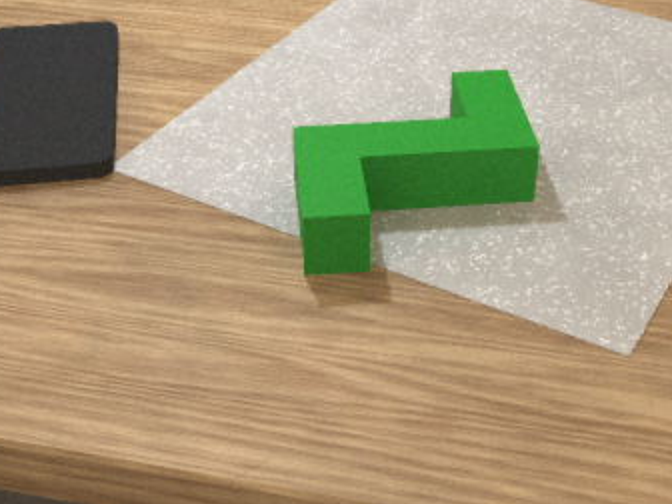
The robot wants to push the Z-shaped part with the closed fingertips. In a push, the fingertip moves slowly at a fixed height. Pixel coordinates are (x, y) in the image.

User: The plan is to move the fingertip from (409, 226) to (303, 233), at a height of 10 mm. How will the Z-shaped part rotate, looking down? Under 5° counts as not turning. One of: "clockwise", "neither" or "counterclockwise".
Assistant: clockwise
